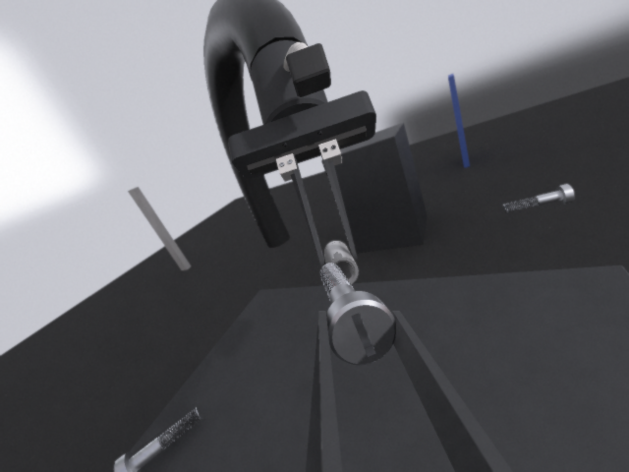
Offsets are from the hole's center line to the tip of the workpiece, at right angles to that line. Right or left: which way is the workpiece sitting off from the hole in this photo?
left
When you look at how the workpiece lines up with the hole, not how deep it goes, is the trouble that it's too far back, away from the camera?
No
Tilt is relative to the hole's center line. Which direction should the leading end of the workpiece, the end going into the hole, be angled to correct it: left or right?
right
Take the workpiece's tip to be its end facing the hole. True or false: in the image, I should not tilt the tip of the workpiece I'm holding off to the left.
True
